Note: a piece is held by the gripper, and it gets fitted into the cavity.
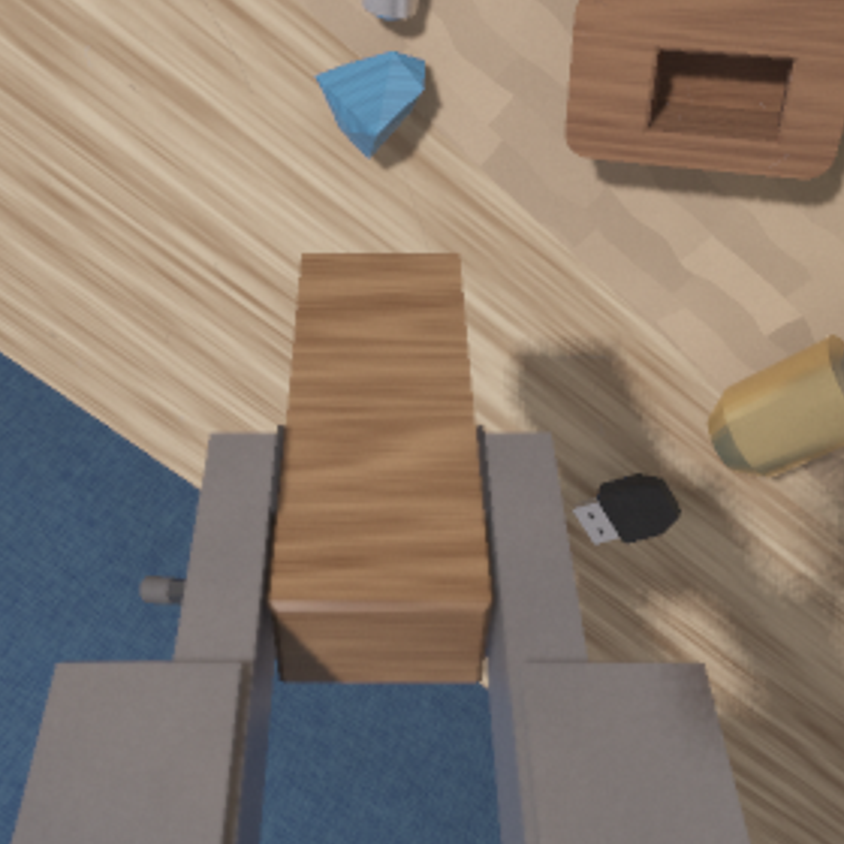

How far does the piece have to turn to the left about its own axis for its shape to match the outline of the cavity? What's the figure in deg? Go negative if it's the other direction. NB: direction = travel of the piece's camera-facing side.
3
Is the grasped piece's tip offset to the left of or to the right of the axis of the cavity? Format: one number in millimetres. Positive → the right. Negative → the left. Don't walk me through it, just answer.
-40.7
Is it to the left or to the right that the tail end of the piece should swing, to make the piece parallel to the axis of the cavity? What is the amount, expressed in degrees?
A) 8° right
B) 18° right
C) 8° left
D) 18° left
D
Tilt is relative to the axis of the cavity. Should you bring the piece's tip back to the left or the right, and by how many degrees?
The right, 18°
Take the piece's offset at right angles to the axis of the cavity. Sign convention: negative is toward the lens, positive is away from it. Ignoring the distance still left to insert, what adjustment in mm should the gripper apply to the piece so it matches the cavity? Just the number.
-16.5
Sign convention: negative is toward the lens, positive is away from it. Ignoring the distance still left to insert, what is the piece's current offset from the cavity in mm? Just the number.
16.5
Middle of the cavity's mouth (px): [717, 97]
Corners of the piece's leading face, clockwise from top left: [306, 254], [454, 254], [450, 326], [310, 326]
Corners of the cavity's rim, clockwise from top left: [657, 51], [794, 61], [776, 143], [647, 132]
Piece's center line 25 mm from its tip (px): [380, 396]
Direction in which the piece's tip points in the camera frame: [0.00, -0.72, 0.69]
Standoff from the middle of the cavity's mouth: 77.3 mm
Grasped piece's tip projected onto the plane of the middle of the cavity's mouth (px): [493, 101]
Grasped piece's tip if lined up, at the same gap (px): [673, 304]
